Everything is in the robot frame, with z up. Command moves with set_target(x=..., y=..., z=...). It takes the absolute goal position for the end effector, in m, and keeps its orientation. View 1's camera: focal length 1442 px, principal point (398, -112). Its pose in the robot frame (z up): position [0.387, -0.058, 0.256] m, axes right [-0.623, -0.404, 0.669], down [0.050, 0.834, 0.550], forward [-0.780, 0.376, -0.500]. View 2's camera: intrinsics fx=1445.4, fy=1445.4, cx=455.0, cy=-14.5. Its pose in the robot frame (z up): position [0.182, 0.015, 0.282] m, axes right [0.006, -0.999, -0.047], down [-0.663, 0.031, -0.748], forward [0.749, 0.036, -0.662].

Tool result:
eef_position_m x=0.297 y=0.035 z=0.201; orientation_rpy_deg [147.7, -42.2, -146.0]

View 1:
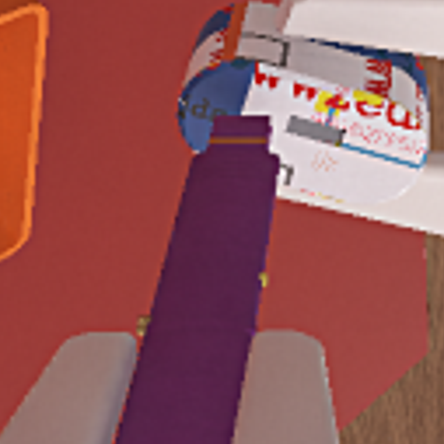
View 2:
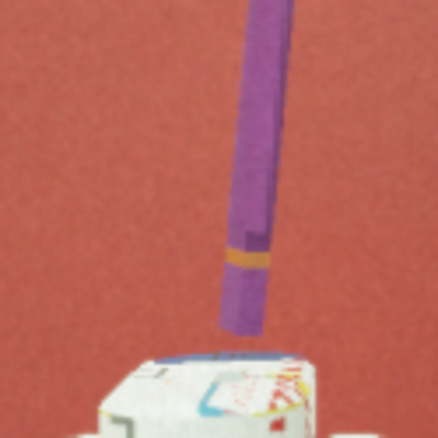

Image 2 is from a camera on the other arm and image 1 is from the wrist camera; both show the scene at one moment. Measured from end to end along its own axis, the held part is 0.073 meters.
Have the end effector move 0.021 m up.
set_target(x=0.297, y=0.035, z=0.222)

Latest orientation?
[147.7, -42.2, -146.0]
